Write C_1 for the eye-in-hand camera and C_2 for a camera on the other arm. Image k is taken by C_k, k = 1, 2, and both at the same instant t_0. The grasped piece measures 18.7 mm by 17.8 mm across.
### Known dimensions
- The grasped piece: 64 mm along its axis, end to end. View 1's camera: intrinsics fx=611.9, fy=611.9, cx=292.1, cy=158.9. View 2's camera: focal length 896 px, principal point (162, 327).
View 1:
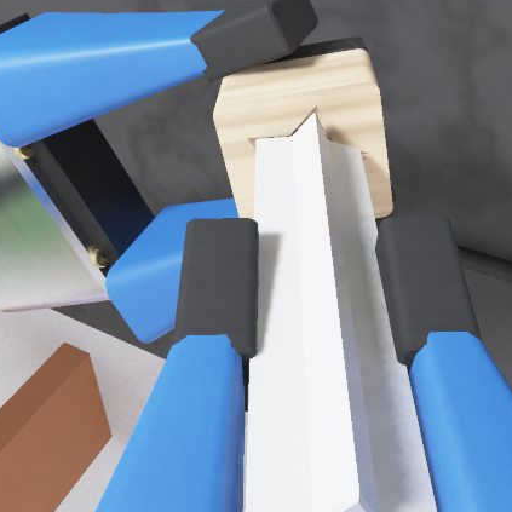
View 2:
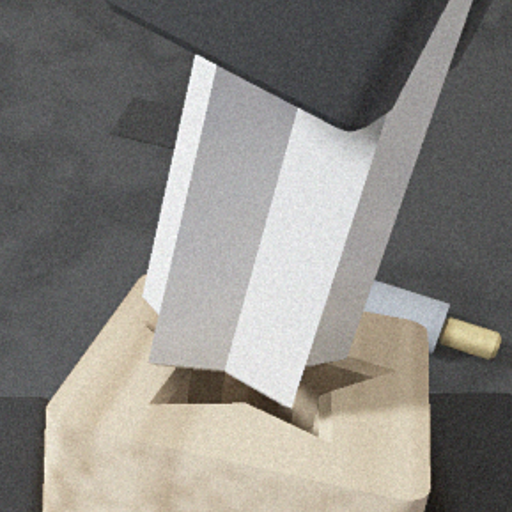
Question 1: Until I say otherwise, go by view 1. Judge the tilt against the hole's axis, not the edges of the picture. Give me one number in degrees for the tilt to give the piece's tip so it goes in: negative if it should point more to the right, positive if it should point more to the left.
-2°
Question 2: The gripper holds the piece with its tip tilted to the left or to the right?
The tip is tilted to the left.
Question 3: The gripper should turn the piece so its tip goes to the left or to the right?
So the tip goes to the right.
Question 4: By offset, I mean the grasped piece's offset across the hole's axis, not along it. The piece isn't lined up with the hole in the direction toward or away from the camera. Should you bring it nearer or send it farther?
Farther
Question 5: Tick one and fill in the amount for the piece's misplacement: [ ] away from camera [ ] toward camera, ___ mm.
Toward camera, 2.2 mm
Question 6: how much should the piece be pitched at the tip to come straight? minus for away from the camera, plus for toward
-6°
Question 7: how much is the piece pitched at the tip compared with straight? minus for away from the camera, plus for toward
+6°
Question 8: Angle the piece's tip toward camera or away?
away
